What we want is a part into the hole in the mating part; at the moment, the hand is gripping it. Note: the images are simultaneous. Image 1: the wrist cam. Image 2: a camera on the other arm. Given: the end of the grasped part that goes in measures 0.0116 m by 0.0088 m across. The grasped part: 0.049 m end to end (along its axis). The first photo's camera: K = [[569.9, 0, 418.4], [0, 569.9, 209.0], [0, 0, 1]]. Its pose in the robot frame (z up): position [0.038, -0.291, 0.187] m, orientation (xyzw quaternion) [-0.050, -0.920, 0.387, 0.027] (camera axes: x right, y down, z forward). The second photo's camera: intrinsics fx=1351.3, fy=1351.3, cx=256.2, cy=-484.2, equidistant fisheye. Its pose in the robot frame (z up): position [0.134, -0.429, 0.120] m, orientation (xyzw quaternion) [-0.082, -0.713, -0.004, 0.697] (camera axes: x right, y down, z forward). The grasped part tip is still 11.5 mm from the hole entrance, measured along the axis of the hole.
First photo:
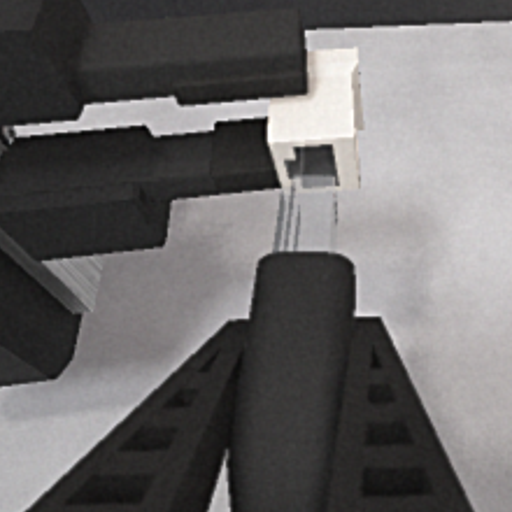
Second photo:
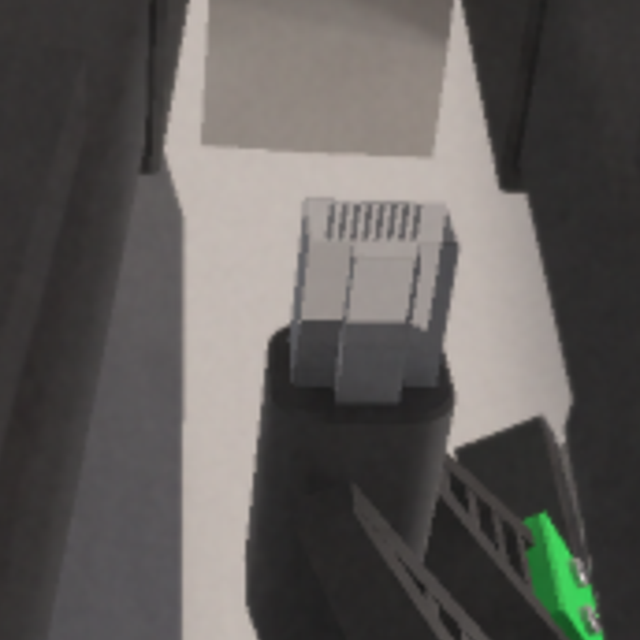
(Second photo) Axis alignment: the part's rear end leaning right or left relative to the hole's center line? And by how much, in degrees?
0 deg
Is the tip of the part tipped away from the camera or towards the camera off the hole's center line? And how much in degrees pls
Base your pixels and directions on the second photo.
Away, 5 deg
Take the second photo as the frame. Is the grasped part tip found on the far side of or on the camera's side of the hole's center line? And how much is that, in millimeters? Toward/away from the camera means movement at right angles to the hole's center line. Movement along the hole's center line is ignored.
Far side, 1.2 mm
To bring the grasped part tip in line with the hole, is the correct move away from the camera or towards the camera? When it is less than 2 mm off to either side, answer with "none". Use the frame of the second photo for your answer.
none
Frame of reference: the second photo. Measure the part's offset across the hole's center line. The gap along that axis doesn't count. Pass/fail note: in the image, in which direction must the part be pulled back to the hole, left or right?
Left
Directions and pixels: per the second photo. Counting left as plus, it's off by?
-5.9 mm
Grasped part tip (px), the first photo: (316, 196)
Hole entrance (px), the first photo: (317, 167)
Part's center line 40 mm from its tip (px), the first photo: (292, 447)
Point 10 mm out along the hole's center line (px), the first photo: (317, 210)
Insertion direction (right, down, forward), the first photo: [-0.11, -0.81, 0.58]
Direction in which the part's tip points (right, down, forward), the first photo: [-0.03, -0.82, 0.58]
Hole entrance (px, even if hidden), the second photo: (316, 100)
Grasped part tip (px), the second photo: (380, 220)
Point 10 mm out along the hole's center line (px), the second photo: (305, 206)
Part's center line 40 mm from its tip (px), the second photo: (330, 562)
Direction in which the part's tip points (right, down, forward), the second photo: [0.07, -1.00, -0.04]
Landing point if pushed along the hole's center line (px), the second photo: (396, 100)
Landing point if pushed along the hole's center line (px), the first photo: (316, 145)
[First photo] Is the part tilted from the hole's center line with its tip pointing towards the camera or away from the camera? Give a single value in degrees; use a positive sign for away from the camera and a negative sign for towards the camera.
-1
